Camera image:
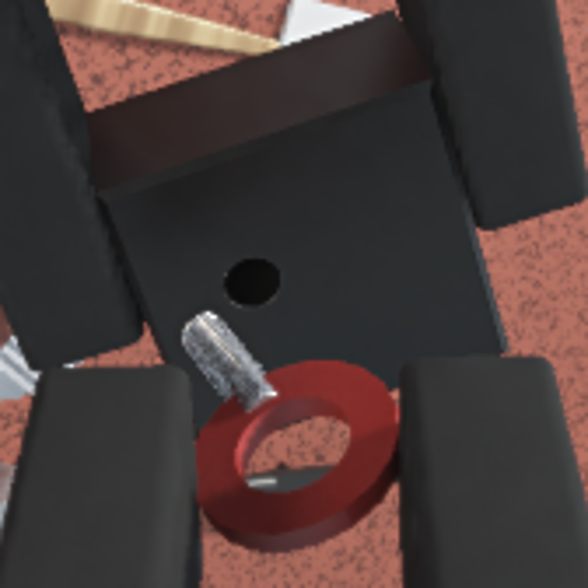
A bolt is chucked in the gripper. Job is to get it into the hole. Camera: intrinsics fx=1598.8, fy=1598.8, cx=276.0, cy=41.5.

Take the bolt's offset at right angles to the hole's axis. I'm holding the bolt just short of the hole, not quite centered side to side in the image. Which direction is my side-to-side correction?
Rightward.

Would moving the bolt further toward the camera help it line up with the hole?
No

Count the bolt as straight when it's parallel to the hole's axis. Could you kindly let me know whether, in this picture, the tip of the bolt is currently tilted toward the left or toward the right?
The tip is tilted toward the left.
